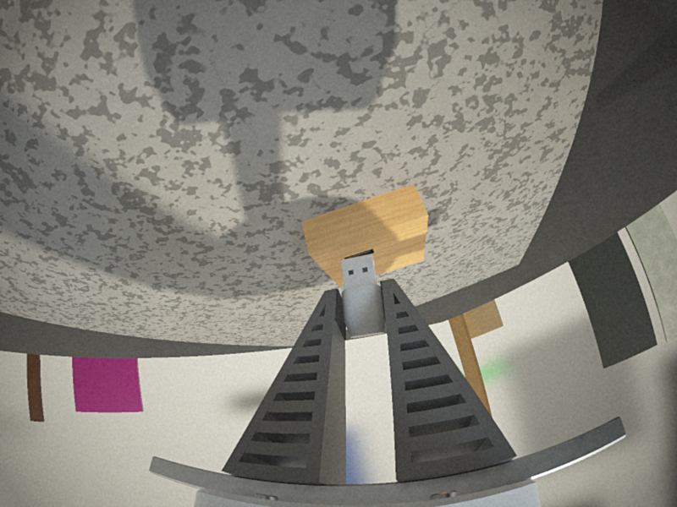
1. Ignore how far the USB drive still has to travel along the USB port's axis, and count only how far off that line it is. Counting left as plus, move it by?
-1 mm
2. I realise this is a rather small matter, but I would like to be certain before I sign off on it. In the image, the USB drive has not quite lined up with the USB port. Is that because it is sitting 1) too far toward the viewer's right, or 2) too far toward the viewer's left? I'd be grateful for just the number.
2
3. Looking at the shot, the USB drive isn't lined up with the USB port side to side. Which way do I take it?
Right
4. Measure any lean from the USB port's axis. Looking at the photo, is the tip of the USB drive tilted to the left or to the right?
To the right.
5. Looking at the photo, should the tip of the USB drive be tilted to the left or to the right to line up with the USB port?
To the left.
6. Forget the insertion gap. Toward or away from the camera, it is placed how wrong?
Too much toward the camera
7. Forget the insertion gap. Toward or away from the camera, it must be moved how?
Away from the camera
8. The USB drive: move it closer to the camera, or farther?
Farther
